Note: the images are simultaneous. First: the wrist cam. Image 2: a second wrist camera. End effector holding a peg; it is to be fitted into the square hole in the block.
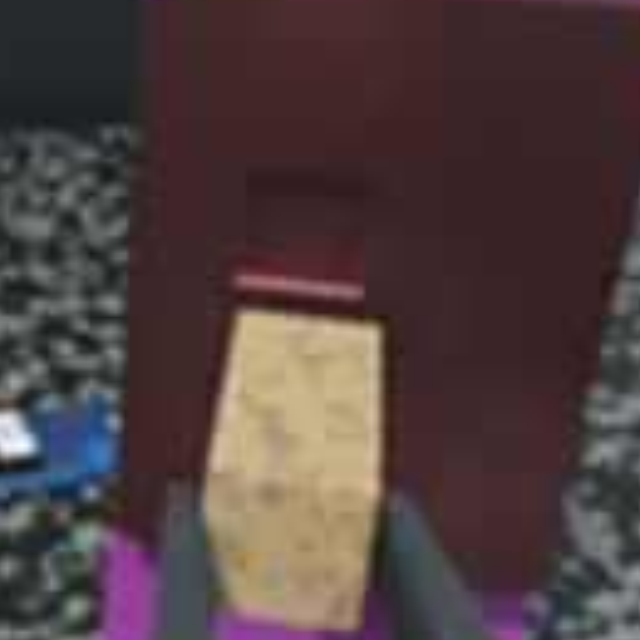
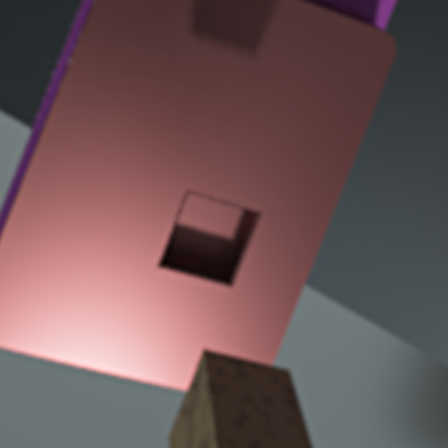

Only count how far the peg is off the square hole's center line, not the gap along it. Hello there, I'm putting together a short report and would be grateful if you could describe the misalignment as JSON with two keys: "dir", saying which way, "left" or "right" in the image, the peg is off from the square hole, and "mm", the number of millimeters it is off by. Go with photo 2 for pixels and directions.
{"dir": "left", "mm": 1.8}
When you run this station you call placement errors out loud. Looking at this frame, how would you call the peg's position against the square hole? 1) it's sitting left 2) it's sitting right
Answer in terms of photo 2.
1
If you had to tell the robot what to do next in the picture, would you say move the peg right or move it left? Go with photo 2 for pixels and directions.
I'd say move it right.
